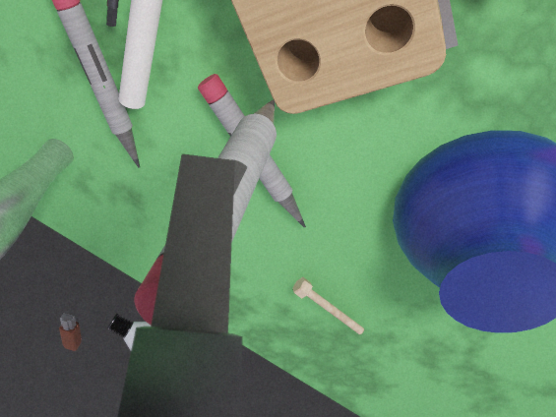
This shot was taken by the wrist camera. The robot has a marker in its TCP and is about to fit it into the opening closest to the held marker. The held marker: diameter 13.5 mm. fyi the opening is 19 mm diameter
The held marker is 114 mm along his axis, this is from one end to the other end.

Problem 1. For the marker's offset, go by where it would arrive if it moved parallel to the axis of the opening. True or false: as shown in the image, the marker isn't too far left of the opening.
False

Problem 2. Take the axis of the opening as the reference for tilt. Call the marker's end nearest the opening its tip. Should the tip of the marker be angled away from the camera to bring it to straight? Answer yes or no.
no
